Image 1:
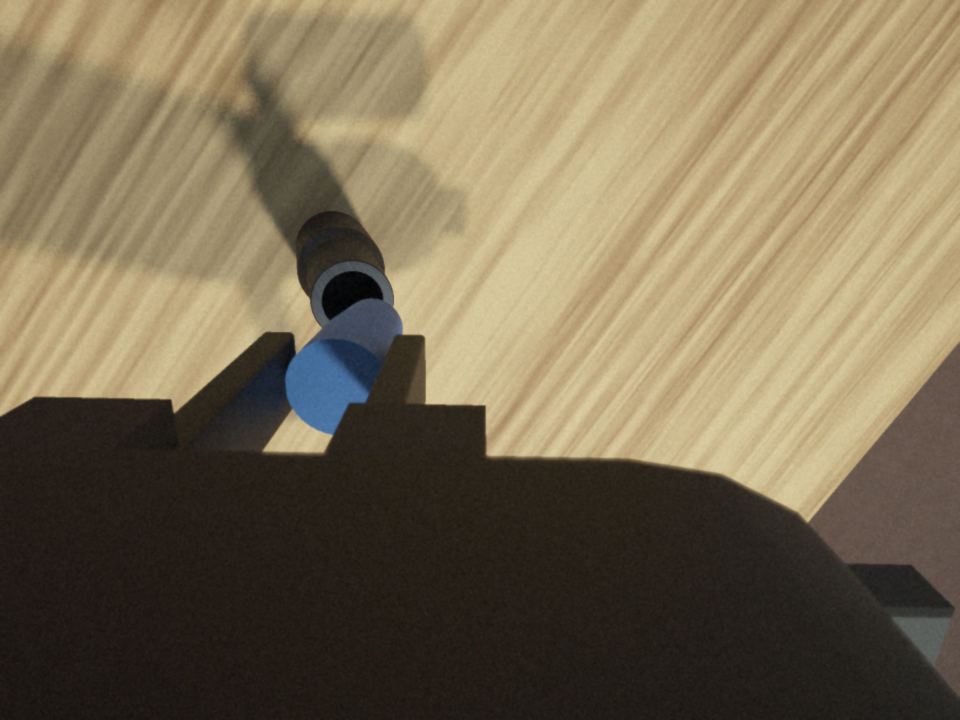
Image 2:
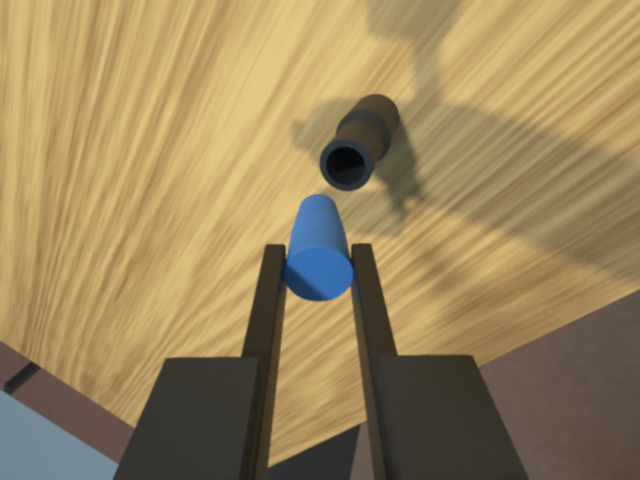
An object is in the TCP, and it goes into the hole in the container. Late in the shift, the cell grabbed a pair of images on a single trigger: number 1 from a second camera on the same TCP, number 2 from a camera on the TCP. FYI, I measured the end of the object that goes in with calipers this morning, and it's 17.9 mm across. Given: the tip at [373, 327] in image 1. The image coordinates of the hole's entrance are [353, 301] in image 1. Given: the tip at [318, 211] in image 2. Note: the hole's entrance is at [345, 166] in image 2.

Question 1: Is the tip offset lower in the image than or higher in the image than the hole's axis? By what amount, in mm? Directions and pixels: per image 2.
lower, 3.5 mm
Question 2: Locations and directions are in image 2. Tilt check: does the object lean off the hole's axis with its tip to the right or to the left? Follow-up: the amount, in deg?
left, 17°
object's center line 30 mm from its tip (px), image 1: [346, 373]
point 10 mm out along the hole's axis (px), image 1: [356, 310]
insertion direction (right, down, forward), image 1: [-0.28, -0.34, 0.90]
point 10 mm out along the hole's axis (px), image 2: [340, 174]
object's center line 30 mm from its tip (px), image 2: [318, 259]
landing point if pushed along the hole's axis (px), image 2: [341, 173]
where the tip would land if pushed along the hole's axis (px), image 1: [357, 289]
